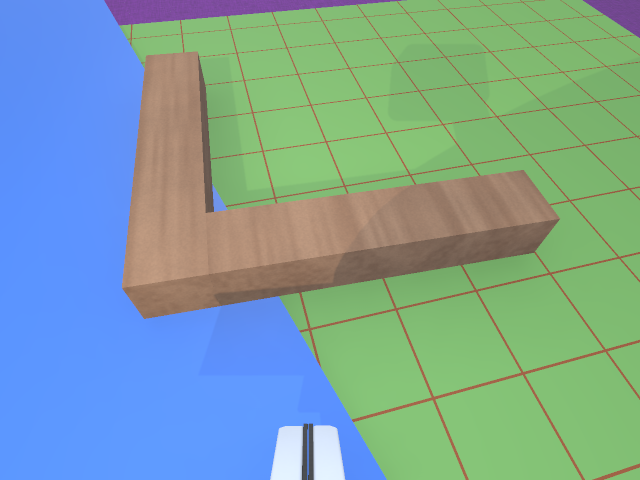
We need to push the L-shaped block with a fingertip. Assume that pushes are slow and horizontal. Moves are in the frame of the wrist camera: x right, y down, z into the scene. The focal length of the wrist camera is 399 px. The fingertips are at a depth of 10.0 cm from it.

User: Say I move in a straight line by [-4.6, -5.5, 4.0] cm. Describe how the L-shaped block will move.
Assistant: It slides, and turns clockwise by about 15° (seen from above).

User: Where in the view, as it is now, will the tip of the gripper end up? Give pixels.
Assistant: [180, 225]

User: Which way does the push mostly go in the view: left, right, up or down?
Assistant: up
